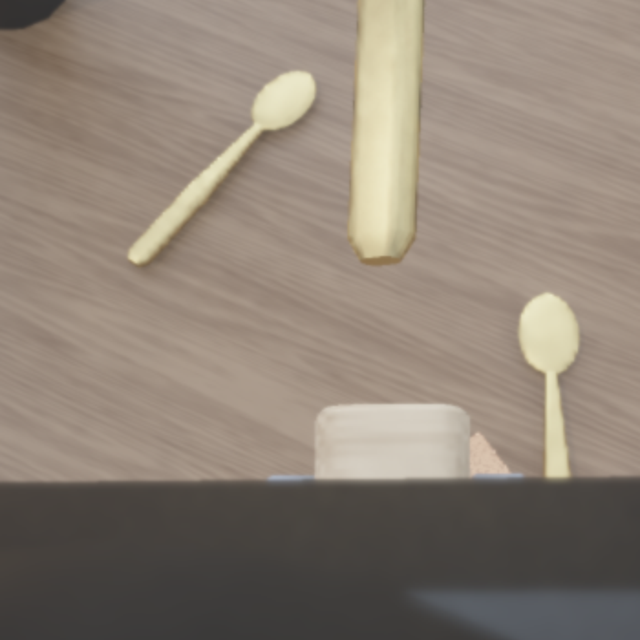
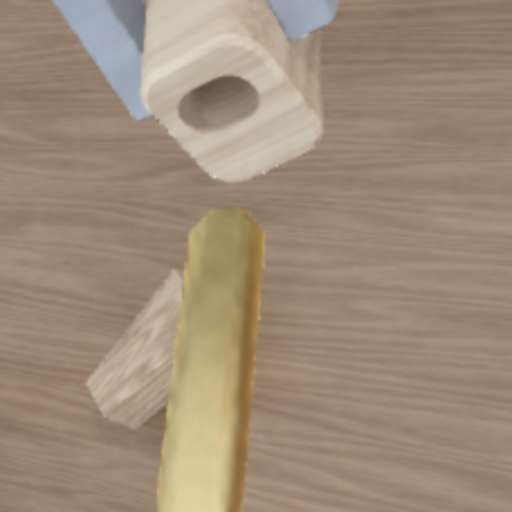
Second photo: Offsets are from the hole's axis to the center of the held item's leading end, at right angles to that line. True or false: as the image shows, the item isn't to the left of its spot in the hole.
True

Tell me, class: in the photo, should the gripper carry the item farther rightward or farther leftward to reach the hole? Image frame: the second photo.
It should carry it farther leftward.

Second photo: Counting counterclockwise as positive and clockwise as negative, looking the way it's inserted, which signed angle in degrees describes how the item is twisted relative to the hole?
-24°

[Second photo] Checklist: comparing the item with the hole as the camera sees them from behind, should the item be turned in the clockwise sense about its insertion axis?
No

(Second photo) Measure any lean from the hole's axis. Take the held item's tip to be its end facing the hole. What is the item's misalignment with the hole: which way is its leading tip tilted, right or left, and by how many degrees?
Right, 4 degrees

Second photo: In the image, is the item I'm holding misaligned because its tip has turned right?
Yes

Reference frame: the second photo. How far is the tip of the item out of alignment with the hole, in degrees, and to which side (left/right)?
4 degrees, right

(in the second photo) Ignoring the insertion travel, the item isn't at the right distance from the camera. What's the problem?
It's too close to the camera.

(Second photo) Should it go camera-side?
No.
